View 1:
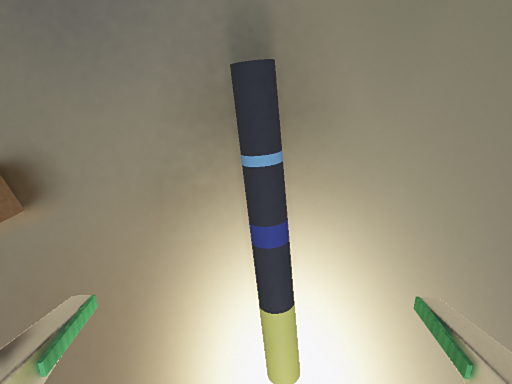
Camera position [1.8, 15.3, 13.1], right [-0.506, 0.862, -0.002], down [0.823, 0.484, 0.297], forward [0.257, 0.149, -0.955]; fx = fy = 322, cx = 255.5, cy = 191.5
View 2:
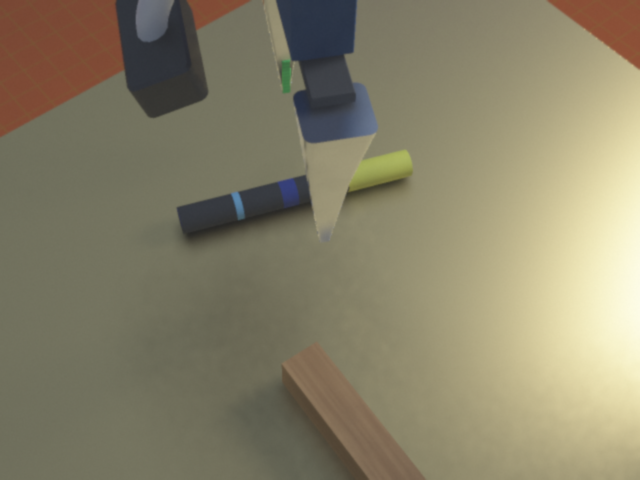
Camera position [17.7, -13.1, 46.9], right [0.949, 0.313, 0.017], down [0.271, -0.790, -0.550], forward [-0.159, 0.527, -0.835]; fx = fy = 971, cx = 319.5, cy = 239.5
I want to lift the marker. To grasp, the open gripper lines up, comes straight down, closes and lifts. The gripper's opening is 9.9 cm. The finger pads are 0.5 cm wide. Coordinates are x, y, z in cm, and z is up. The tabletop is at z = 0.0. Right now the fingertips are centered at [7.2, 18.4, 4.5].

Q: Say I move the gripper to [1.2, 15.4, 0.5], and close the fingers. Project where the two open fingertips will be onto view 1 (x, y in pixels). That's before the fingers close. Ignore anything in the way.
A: [133, 79] and [402, 80]

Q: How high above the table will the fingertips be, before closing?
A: 0.5 cm

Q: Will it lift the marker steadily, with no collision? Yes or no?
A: Yes

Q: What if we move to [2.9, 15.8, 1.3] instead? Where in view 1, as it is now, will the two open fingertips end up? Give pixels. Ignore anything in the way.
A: [114, 127] and [389, 129]

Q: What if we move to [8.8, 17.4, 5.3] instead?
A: [32, 341] and [364, 343]

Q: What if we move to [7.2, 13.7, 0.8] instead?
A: [30, 192] and [278, 193]
